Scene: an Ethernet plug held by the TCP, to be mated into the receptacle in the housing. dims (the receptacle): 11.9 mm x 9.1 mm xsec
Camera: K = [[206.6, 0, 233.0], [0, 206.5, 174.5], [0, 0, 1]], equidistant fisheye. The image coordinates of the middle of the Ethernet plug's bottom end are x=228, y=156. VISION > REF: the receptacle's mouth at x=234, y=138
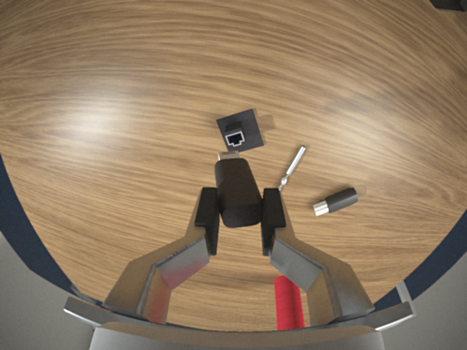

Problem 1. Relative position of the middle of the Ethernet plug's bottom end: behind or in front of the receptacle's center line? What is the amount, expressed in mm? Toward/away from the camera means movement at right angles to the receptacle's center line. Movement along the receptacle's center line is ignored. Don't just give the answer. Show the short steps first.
Tip at x=228, y=156, receptacle at x=234, y=138
Gap along the axis ≈ 42.5 mm
Pushed straight in, it lands at x=232, y=131
Its miss has a component of 6.7 px toward the viewer
Scale that way ≈ 1.17 px/mm
Offset = 6.7 / 1.17 = 5.7 mm
Answer: In front, 5.7 mm

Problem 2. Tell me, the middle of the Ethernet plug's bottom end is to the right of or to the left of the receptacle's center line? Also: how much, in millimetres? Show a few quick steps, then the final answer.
Tip at x=228, y=156, receptacle at x=234, y=138
Gap along the axis ≈ 42.5 mm
Pushed straight in, it lands at x=232, y=131
Its miss has a component of 3.7 px to the left
Scale that way ≈ 1.27 px/mm
Offset = 3.7 / 1.27 = 2.9 mm
Answer: Left, 2.9 mm

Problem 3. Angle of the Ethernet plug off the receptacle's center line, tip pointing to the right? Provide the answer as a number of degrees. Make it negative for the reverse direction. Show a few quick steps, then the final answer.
Tip at x=228, y=156
50 mm back along its center line: x=242, y=214
If it were straight, that would be at x=219, y=213
The difference has a component of 23.4 px to the right
At about 2.48 px/mm, that's 23.4 / 2.48 = 9.4 mm
Its back end leans asin(9.4 / 50) = 11° that way, so its tip points to the left
Answer: -11

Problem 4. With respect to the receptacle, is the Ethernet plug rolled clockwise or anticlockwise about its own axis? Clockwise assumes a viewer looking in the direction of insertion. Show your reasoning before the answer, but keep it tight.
Across its tip, its midline runs from x=218, y=156 to x=237, y=155
Matched to the receptacle, that would run from x=219, y=159 to x=237, y=152
So it's rolled about 18° clockwise
Answer: Clockwise
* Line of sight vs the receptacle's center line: 23°
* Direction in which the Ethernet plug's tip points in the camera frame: [-0.14, -0.55, 0.82]
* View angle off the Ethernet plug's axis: 29°
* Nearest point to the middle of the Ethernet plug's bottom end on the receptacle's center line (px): x=231, y=164
